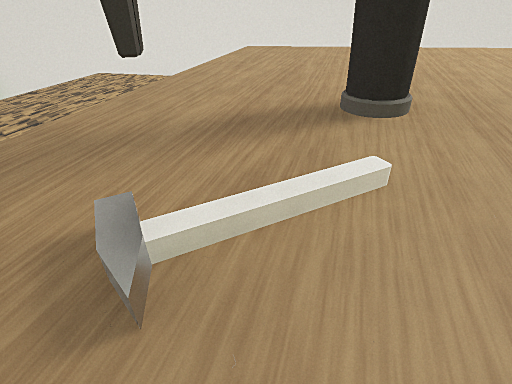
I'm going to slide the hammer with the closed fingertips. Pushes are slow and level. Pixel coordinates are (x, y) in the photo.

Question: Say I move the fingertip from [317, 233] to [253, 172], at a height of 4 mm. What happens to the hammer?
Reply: It slides, and turns counterclockwise by about 35° (seen from above).
